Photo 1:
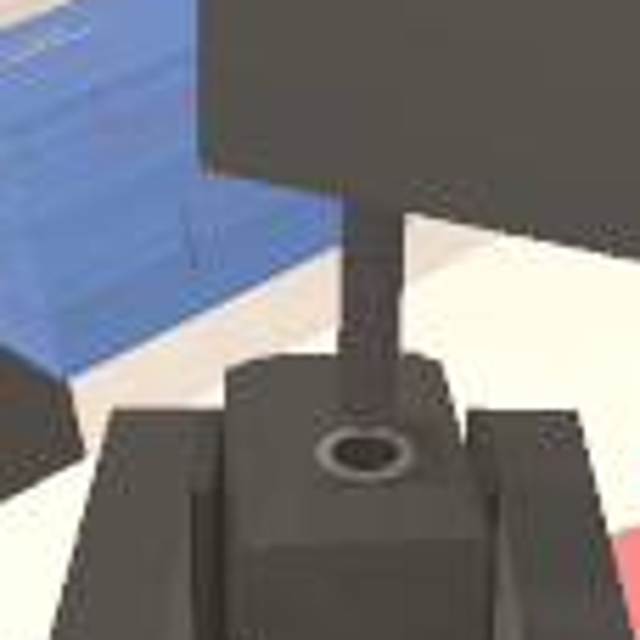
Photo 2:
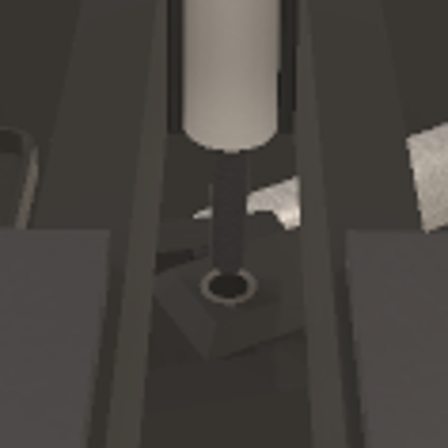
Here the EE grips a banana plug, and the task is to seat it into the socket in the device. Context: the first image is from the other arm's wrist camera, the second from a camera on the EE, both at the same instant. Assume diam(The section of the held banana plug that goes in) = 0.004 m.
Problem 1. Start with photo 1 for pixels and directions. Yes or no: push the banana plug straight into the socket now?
Yes. It's lined up and straight, so slide it straight in.
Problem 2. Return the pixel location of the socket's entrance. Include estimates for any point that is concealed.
(365, 453)
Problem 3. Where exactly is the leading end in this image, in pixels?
(366, 419)
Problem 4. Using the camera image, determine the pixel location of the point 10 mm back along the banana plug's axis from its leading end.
(371, 282)
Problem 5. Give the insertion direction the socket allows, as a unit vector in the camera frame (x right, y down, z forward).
[-0.05, 0.88, 0.47]
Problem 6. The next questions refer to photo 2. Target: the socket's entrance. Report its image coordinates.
(228, 285)
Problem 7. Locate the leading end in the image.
(228, 266)
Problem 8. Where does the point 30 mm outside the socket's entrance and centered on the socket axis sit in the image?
(231, 46)
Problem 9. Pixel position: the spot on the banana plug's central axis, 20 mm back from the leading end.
(230, 108)
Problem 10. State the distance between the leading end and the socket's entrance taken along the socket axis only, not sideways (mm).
2.5 mm
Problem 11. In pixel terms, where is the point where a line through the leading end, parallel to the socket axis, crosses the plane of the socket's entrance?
(228, 285)
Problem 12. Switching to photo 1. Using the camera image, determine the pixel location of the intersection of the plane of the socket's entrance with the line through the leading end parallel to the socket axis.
(365, 453)
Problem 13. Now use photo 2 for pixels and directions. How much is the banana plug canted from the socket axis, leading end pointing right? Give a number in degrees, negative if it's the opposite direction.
0
